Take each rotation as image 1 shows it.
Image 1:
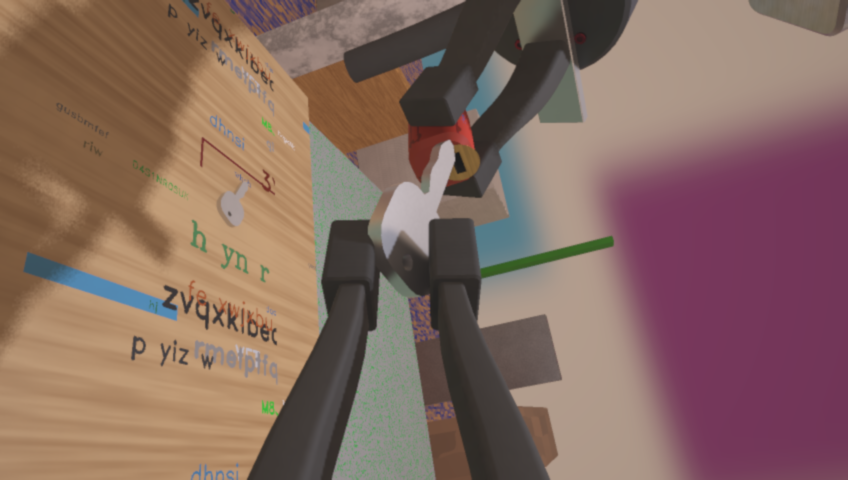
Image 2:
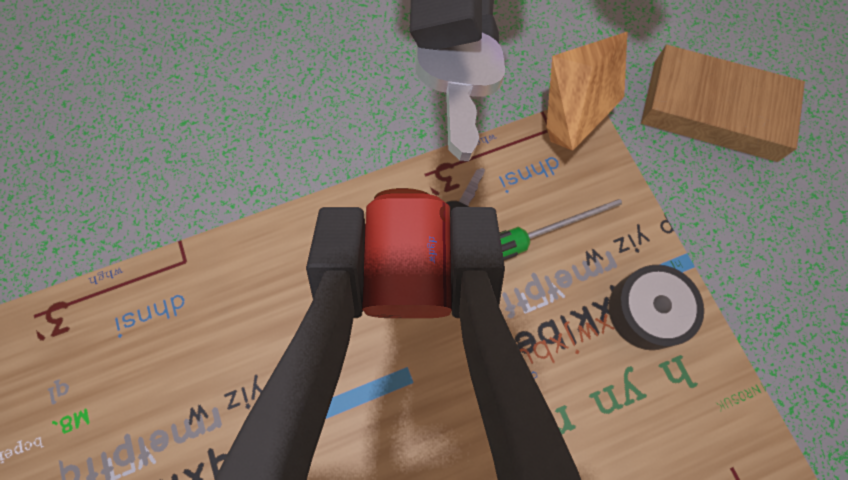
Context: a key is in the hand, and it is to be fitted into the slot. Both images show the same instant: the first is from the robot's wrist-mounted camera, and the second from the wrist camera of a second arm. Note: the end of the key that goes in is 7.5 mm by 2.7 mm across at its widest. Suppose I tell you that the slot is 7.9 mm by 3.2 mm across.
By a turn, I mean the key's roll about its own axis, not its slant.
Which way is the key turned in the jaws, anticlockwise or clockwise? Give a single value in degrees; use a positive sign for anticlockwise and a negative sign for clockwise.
30
